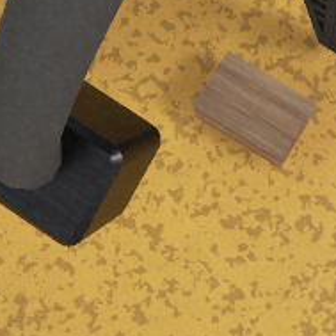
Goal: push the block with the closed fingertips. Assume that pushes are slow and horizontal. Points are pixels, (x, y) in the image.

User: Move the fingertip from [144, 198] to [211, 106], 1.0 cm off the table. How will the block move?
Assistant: It slides, and turns clockwise by about 15° (seen from above).

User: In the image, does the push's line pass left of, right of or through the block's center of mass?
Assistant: Left of it

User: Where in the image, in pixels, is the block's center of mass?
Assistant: [254, 110]
